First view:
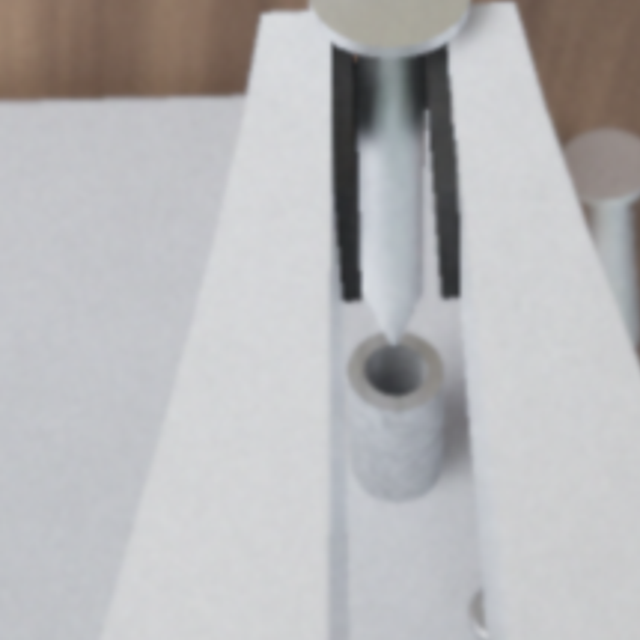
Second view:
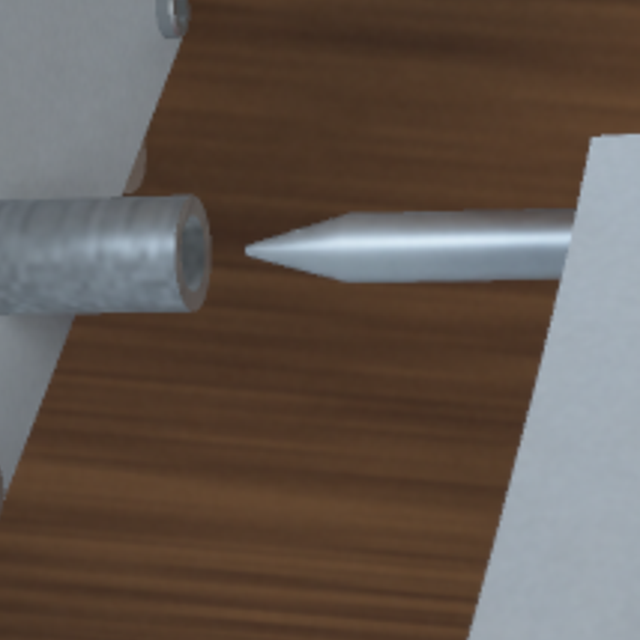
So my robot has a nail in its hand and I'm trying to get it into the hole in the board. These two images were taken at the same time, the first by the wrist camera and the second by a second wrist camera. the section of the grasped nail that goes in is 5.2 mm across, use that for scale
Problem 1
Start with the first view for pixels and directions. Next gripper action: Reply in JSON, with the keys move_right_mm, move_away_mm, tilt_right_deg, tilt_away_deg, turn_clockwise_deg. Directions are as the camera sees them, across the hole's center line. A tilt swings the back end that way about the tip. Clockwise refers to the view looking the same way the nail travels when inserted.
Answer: {"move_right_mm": 0.1, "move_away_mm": -0.1, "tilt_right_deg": 0, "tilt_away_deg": 0, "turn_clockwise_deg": 0}
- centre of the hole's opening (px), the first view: (395, 370)
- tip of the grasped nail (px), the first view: (394, 341)
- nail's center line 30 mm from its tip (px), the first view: (391, 104)
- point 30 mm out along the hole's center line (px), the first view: (393, 142)
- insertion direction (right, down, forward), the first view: [0.07, 0.75, 0.66]
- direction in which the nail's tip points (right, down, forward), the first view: [0.07, 0.75, 0.66]
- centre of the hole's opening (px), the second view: (193, 253)
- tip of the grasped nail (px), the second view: (247, 250)
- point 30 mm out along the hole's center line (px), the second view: (591, 245)
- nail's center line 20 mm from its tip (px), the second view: (512, 244)
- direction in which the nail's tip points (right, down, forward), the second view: [-0.99, 0.03, 0.11]
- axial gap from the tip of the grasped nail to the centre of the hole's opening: 4 mm
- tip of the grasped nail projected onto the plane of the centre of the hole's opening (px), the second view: (193, 251)
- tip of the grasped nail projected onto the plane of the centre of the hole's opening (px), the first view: (394, 369)
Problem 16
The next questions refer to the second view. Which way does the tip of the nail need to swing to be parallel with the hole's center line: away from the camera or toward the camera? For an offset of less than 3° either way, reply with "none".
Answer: none
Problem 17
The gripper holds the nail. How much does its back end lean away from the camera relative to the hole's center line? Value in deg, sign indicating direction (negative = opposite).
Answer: 0
